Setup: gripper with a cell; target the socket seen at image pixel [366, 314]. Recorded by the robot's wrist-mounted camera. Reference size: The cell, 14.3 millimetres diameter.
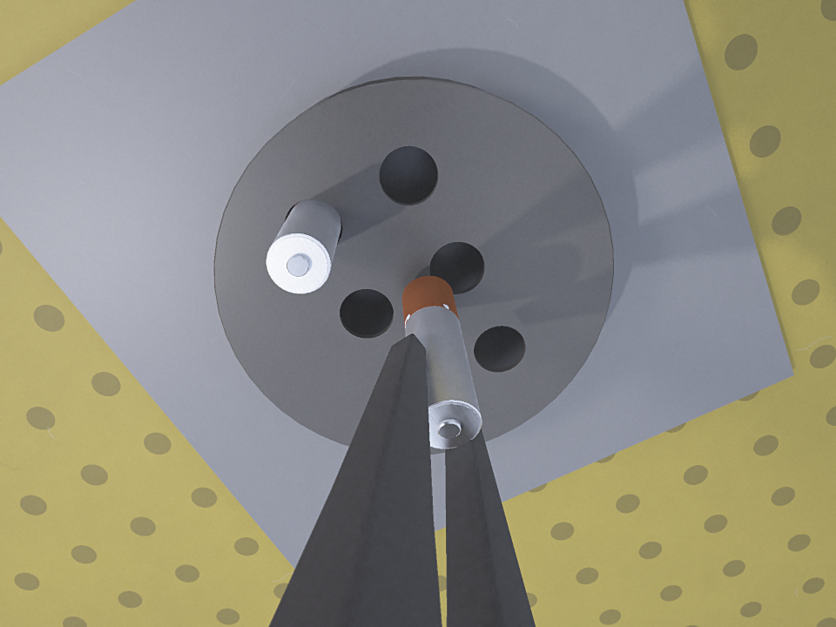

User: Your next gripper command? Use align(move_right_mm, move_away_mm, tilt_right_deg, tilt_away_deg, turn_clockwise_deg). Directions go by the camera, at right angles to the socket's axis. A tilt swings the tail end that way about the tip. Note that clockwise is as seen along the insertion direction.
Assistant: align(-17.4, 6.2, -1, -11, 0)
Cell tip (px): (427, 297)
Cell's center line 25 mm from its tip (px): (436, 352)
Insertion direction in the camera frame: [-0.05, -0.40, 0.91]
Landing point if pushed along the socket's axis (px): (426, 291)
